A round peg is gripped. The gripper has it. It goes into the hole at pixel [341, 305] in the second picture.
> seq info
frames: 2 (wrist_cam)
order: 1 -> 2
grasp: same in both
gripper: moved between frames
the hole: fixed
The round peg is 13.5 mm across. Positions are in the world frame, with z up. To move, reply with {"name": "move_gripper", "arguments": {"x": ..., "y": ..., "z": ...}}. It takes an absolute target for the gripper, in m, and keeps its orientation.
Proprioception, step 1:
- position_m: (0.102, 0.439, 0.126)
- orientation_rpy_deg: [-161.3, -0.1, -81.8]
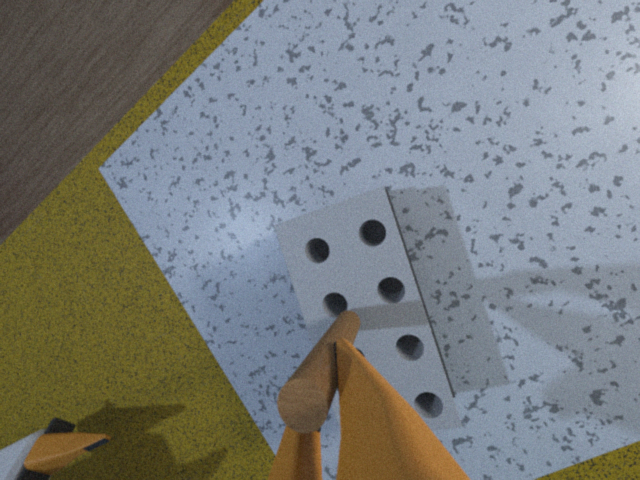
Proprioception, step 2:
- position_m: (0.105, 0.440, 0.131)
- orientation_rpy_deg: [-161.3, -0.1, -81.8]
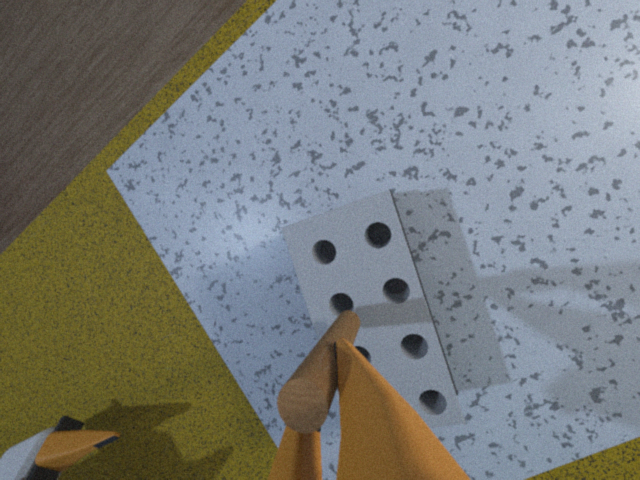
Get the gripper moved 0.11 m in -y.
{"name": "move_gripper", "arguments": {"x": 0.105, "y": 0.330, "z": 0.131}}
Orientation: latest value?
[-161.3, -0.1, -81.8]
